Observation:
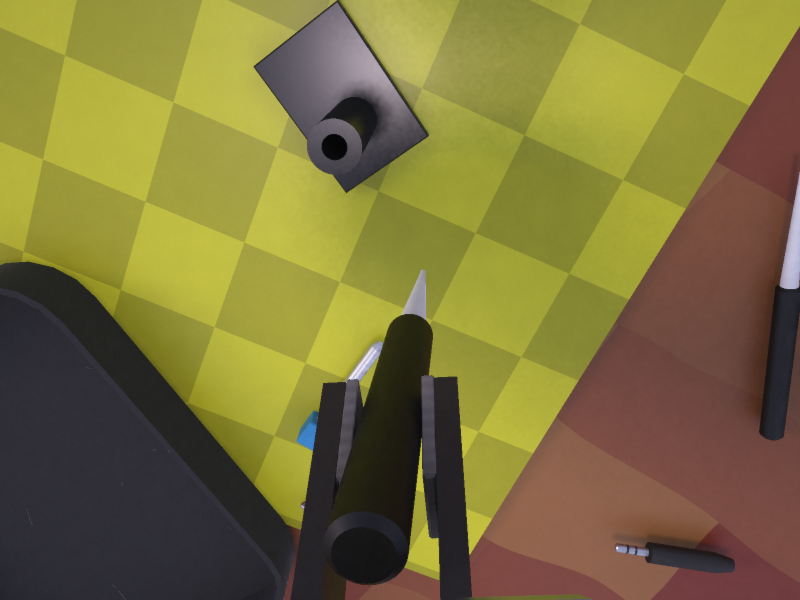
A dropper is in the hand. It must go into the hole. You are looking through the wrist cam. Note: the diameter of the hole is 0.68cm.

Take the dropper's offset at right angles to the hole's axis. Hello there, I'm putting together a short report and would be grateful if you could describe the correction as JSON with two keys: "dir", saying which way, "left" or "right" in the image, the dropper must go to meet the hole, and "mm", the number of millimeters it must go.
{"dir": "left", "mm": 30}
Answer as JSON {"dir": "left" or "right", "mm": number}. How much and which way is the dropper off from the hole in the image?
{"dir": "right", "mm": 30}
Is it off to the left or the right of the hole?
right
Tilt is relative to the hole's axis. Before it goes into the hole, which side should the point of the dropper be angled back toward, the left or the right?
It should be angled back toward the left.
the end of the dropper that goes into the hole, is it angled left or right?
right
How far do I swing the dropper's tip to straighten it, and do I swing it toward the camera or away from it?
5°, toward the camera
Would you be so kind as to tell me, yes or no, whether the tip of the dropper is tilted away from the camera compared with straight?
Yes
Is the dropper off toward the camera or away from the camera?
away from the camera
